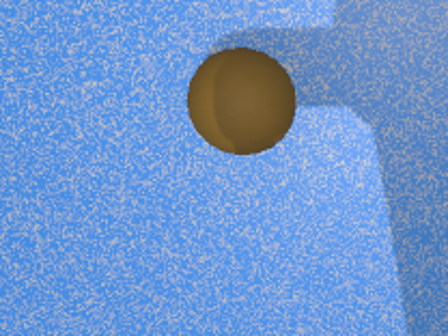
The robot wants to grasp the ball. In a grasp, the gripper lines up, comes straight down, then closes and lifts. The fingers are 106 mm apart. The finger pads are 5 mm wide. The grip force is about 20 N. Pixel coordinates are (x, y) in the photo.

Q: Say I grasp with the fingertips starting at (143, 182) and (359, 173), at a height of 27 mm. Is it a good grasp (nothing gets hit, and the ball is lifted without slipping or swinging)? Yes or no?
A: No
